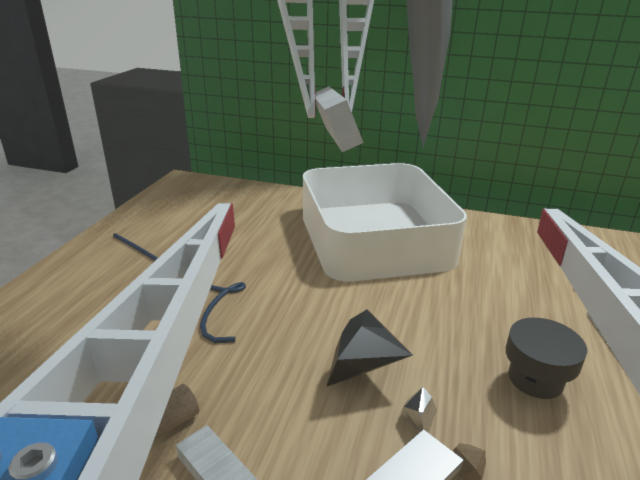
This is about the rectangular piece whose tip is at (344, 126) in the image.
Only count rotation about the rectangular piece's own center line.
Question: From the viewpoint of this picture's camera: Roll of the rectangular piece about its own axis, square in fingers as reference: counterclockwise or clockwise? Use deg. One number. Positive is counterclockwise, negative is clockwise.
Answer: 24
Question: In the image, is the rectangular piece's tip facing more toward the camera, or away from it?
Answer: Toward
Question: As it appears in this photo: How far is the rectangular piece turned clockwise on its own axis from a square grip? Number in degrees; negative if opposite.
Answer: -24
